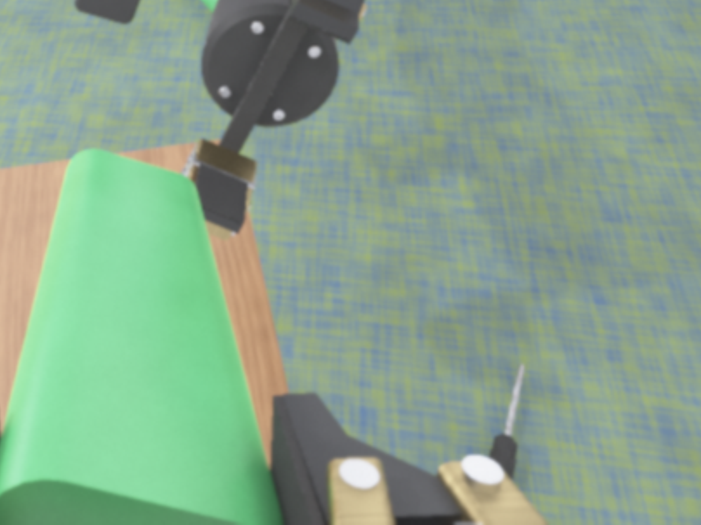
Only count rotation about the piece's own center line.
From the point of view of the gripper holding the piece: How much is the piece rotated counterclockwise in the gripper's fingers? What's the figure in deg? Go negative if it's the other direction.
-19
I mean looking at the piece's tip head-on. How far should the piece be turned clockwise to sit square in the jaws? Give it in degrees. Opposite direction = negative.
19
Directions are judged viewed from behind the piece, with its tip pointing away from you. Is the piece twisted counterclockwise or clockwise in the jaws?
clockwise
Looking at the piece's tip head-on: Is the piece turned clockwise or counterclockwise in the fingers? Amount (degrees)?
counterclockwise, 19°
